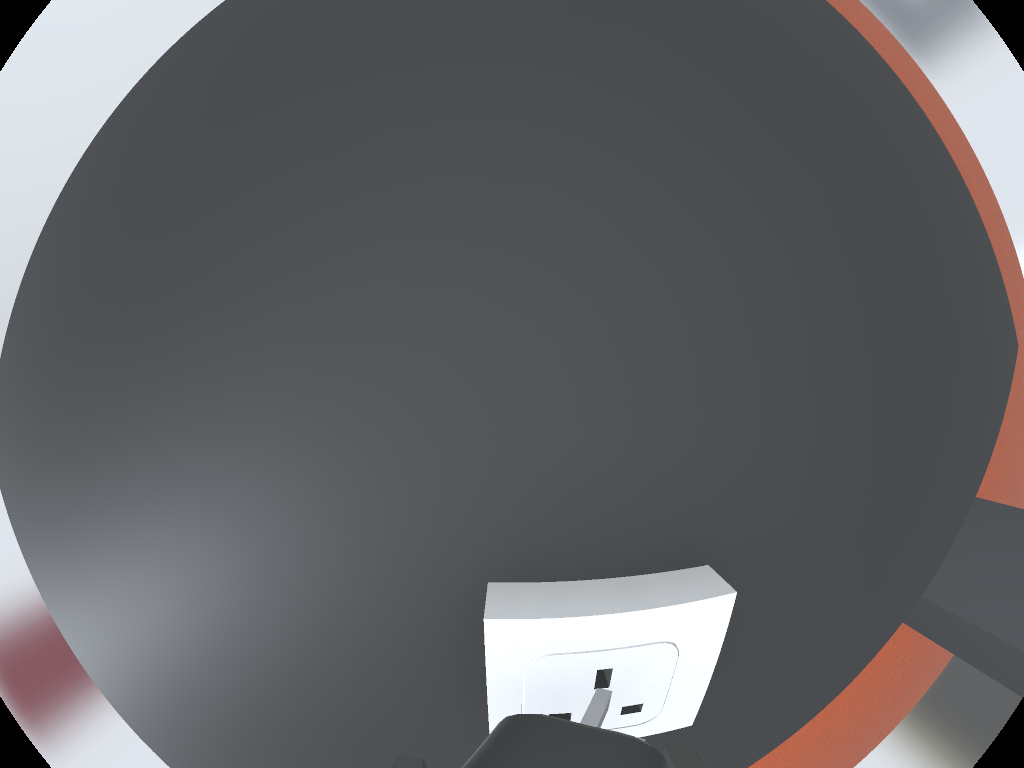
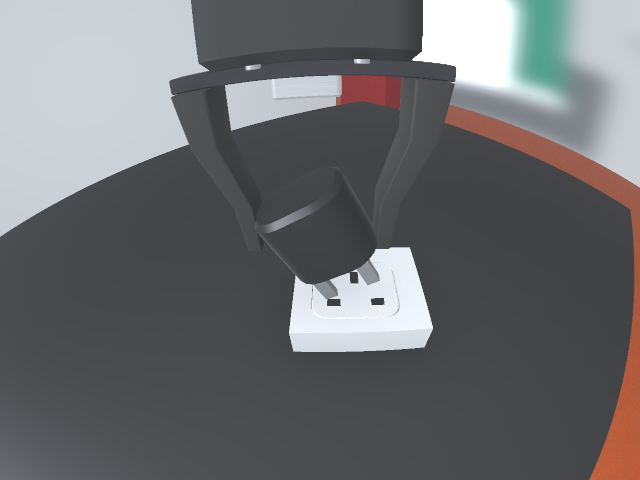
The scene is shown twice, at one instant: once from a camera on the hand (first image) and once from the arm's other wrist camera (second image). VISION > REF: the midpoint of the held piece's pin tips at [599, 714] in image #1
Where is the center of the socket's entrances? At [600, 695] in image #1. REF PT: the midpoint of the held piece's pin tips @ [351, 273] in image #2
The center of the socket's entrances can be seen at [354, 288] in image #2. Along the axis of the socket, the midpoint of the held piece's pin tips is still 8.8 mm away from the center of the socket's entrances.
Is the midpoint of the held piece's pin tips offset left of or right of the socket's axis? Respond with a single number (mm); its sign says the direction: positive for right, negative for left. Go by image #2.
-2.1
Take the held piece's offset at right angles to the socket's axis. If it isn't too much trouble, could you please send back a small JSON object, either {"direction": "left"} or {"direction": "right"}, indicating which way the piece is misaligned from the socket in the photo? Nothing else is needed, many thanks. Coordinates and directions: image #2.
{"direction": "left"}
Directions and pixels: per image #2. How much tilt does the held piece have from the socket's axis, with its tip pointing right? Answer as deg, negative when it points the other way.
27
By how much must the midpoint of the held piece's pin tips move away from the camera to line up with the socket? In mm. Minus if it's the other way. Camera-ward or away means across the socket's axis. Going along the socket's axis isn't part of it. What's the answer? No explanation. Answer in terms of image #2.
-1.6
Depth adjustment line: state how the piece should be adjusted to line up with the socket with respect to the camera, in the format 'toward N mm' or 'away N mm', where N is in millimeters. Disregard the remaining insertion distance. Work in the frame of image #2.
toward 1.6 mm
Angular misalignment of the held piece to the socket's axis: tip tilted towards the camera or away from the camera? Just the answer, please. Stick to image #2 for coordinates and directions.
Away
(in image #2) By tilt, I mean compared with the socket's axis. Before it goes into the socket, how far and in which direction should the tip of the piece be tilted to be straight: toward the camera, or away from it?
4° toward the camera
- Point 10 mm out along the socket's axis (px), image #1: [607, 719]
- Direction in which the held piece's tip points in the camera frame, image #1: [0.46, -0.03, 0.89]
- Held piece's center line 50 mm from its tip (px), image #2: [297, 199]
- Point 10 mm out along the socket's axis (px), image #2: [355, 274]
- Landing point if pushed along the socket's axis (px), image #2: [351, 285]
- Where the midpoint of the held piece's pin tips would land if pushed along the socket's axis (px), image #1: [594, 692]
